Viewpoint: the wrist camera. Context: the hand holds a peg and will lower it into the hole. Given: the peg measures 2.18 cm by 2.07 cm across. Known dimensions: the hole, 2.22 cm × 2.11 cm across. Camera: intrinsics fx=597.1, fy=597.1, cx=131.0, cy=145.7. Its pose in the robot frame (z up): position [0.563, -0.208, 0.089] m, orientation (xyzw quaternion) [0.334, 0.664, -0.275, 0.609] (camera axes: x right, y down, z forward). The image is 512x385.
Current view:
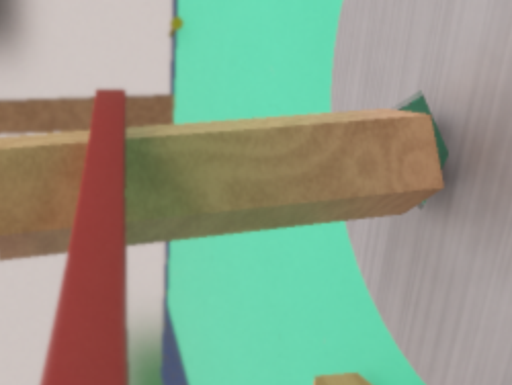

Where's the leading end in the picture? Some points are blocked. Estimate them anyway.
(405, 158)

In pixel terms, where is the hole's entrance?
(410, 149)

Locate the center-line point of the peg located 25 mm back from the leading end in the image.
(288, 169)

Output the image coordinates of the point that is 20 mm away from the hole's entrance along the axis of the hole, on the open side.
(316, 153)

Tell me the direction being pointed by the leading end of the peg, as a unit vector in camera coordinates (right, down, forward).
[0.98, -0.08, 0.20]

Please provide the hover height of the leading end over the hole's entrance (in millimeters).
3.9

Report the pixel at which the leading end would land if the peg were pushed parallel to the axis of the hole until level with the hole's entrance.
(423, 157)

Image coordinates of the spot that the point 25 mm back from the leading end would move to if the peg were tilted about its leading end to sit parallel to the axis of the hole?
(282, 163)

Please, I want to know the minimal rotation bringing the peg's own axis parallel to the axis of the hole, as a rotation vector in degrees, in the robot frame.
[6, 2, 0]

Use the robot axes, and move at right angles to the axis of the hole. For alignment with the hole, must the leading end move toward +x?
yes

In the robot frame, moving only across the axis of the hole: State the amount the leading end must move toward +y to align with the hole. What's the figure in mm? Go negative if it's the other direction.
-4.6

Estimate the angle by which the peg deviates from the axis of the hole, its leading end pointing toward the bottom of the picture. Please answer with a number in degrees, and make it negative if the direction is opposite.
-2

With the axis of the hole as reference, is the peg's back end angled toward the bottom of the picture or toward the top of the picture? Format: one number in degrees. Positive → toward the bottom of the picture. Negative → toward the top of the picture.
2

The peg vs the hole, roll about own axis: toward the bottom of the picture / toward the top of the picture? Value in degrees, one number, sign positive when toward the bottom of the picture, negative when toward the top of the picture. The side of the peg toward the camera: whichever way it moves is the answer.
24

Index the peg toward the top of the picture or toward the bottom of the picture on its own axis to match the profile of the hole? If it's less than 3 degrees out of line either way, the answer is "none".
up

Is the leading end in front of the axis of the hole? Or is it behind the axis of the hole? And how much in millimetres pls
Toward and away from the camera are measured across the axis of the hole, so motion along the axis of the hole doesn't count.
4.5 mm in front

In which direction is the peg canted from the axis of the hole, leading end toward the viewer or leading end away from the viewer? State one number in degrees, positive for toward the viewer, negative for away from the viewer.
-6

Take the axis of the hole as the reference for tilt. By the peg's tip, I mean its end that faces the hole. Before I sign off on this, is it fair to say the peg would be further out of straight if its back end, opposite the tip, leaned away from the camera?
No
